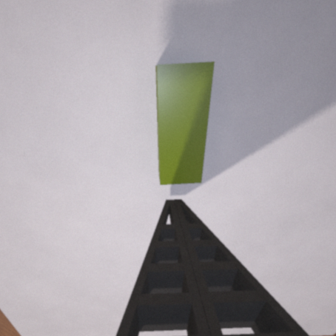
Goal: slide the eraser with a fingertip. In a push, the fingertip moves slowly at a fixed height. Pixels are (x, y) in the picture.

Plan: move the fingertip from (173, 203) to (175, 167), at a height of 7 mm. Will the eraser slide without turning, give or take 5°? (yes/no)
yes

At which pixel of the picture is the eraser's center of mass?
(180, 129)

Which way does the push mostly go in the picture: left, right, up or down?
up
